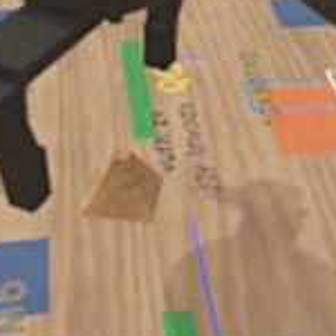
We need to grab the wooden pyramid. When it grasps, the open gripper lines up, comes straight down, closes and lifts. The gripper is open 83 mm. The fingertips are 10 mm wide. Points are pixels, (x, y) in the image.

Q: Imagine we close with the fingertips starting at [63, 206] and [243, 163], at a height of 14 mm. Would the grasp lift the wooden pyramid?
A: No
